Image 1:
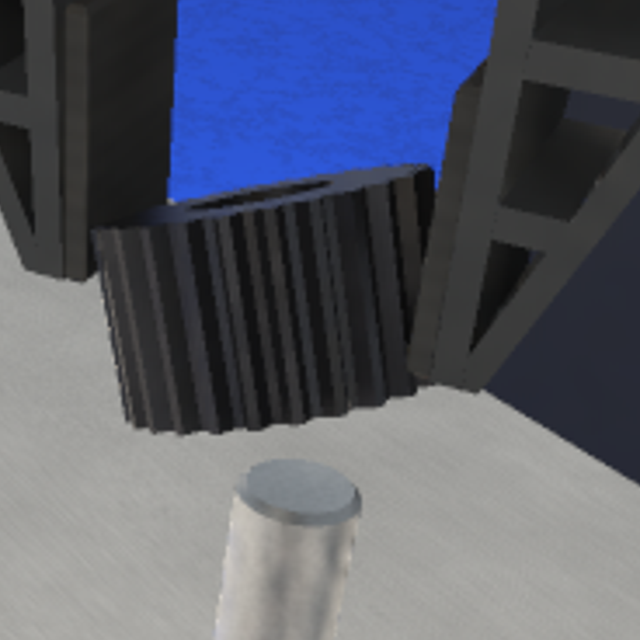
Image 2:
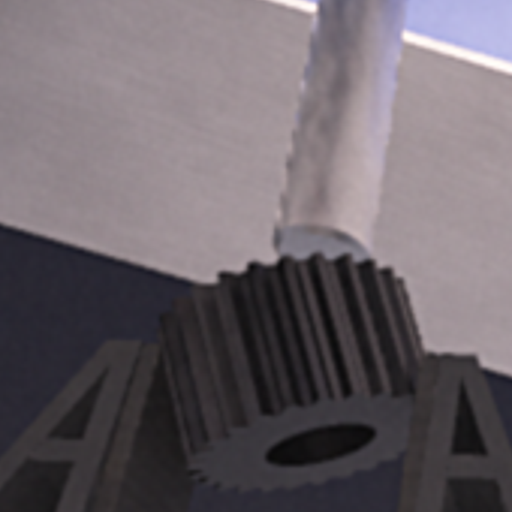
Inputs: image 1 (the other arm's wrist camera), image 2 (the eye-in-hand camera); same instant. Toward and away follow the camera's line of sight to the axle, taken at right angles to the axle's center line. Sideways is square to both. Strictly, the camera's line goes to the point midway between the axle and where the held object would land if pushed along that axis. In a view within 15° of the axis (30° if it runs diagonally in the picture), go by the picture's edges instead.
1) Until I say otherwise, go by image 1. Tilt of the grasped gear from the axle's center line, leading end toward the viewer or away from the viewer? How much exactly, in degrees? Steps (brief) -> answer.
If it were straight, the grasped gear would be seen about 65° from end-on
It's seen about 79° from end-on
Its tail end leans 79 - 65 = 14° away from the viewer, so its leading end points toward the viewer
So: 14° toward
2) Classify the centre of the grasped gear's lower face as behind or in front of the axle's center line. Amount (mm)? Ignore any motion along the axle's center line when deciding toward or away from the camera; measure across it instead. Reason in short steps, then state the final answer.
Image 1: leading end at [286, 390], axle at [300, 485]
Image 2: leading end at [287, 315], axle at [320, 257]
Let g be the gap along the axis, d the offset away from image 1's camera, and s the offset to the right in image 1
s ≈ -2.6 mm
In image 1 it looks 7.7 mm out along the axis: 0.88 g + 0.48 d + 0.01 s = 7.7
In image 2 it looks -2.6 mm across the axis (right is positive): 0.6 d - 0.8 s = -2.6
Solving: g = 13.0 mm, d = -7.8 mm
So: 7.8 mm in front
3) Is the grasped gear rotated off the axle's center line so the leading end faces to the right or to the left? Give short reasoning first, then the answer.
Leading end at [286, 390]
10 mm back along its center line: [269, 272]
If it were straight, that would be at [304, 279]
The difference has a component of 35.9 px to the left
At about 12.15 px/mm, that's 35.9 / 12.15 = 3.0 mm
Its tail end leans asin(3.0 / 10) = 17° that way, so its leading end points to the right
So: right
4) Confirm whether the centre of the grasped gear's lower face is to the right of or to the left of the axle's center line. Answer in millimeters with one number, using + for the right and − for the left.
-2.6
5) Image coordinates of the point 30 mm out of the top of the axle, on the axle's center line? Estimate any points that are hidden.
[355, 170]
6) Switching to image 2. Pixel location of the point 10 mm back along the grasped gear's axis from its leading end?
[308, 395]
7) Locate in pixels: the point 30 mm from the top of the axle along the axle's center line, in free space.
[284, 478]
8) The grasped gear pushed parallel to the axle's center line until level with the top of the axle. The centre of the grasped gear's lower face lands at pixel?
[304, 218]
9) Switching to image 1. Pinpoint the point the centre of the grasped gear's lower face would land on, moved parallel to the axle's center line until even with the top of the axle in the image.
[265, 522]
